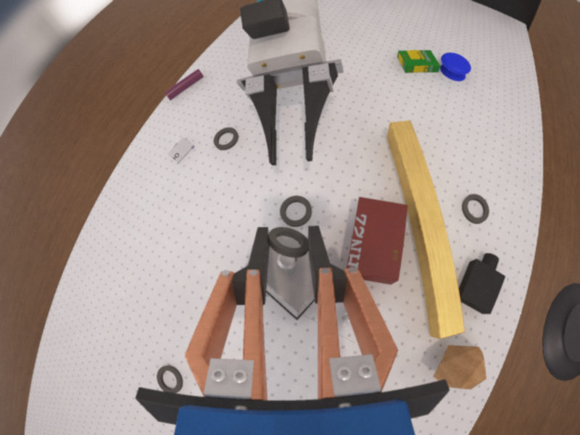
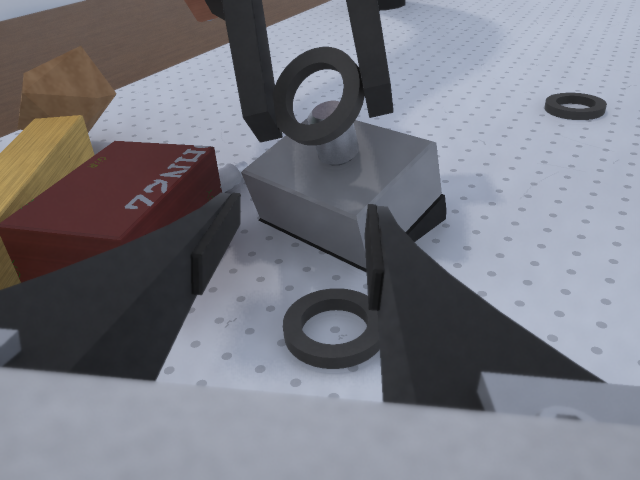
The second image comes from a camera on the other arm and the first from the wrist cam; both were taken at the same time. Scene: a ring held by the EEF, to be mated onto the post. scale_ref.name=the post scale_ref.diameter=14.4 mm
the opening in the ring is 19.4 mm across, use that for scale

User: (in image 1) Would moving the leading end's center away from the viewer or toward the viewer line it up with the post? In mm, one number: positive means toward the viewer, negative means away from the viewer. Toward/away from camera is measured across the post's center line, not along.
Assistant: 8

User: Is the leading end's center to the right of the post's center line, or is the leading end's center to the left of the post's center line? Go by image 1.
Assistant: Right

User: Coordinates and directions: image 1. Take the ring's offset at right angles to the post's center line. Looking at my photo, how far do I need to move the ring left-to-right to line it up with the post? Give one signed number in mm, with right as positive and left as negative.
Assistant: -1 mm

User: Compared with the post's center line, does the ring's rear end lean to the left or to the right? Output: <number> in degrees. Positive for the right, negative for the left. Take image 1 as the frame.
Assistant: 18

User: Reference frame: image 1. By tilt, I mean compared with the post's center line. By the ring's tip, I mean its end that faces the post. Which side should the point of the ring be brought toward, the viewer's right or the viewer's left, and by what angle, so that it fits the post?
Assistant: The viewer's right, 18°

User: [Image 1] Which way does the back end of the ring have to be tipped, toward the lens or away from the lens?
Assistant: Toward the lens

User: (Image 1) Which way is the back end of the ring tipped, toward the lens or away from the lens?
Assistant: Away from the lens
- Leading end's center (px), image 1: (287, 244)
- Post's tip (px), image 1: (287, 258)
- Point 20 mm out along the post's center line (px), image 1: (286, 247)
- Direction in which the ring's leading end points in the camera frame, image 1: [-0.28, 0.83, 0.47]
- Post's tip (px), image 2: (327, 109)
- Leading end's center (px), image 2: (320, 99)
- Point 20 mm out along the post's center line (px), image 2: (312, 52)
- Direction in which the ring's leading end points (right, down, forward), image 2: [0.46, 0.19, 0.87]
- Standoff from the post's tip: 8 mm
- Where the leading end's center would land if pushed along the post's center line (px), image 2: (326, 122)
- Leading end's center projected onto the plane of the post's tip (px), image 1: (287, 249)
